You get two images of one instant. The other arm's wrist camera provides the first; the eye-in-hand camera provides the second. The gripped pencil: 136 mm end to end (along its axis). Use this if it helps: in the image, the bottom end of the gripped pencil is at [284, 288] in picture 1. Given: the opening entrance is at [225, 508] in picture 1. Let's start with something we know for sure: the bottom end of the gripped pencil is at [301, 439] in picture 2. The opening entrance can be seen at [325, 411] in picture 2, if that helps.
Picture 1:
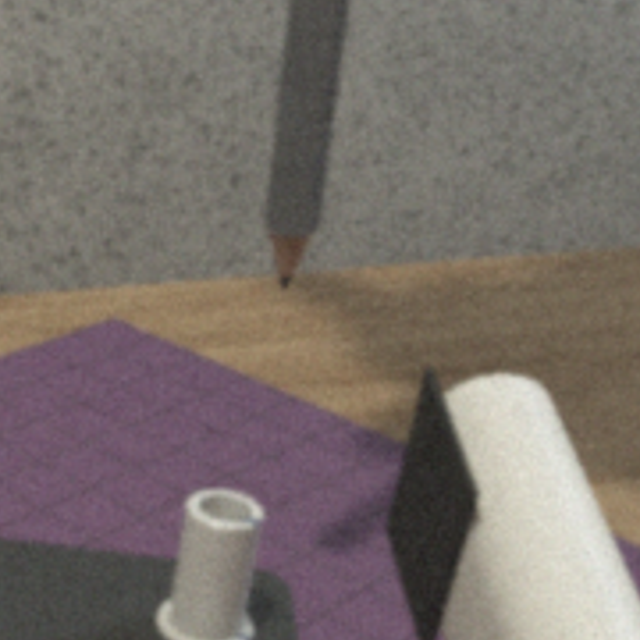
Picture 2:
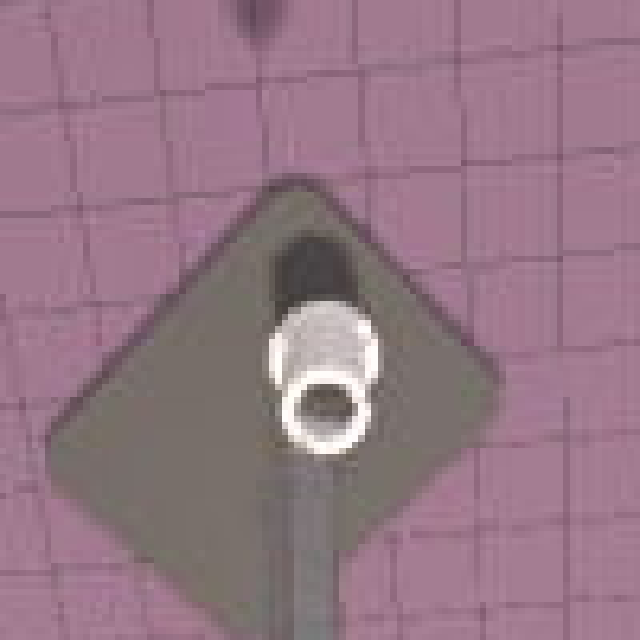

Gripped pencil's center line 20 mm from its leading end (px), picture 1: [297, 176]
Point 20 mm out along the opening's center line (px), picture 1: [242, 406]
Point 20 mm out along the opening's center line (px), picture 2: [327, 461]
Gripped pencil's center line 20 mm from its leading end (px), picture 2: [302, 514]
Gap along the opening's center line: 38.3 mm
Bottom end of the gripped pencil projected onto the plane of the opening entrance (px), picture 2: [301, 343]
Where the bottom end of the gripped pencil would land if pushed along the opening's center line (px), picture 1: [248, 484]

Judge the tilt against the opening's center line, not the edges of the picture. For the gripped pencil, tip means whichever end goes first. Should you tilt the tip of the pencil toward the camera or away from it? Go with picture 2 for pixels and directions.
away

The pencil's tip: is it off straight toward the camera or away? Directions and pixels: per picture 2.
Toward, by 6°.

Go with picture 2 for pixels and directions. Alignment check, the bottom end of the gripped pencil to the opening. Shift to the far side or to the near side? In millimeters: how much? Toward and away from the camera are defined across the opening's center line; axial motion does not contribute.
10.2 mm to the far side

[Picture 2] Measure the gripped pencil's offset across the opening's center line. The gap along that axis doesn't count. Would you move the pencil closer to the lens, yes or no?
No

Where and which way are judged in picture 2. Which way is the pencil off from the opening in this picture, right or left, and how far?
Left, 3.5 mm

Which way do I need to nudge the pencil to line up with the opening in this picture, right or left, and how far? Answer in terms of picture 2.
Right, 3.5 mm
